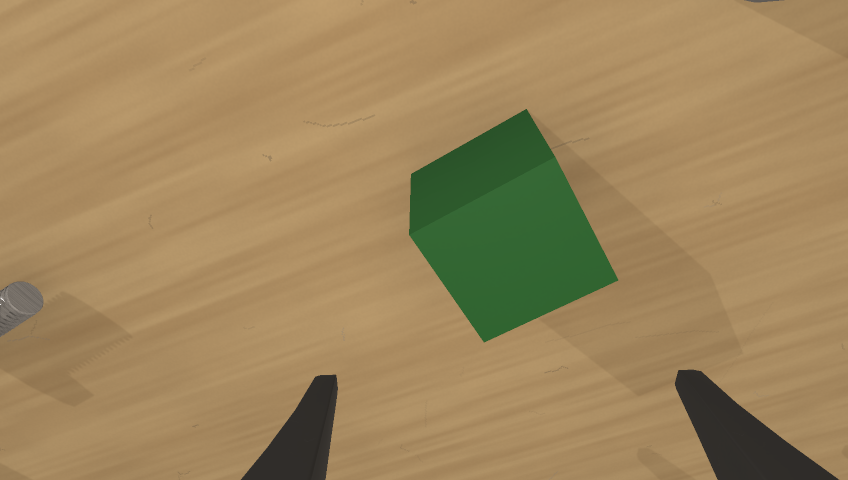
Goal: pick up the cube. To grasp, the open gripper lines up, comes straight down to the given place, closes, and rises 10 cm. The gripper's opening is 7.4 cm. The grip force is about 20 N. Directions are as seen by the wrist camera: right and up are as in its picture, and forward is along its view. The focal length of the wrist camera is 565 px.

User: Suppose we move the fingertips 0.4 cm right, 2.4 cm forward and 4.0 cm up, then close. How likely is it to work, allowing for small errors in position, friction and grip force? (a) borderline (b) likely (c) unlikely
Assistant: b

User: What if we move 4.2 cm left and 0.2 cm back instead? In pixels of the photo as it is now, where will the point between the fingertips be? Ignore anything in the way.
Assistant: (312, 381)

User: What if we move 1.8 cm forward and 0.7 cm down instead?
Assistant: (496, 391)

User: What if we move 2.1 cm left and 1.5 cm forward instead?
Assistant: (411, 364)

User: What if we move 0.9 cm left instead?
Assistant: (466, 379)

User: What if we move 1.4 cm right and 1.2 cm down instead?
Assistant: (573, 433)

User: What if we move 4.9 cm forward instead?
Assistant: (483, 339)

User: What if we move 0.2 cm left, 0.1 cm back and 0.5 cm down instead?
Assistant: (500, 403)

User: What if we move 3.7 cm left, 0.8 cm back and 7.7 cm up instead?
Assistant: (332, 9)
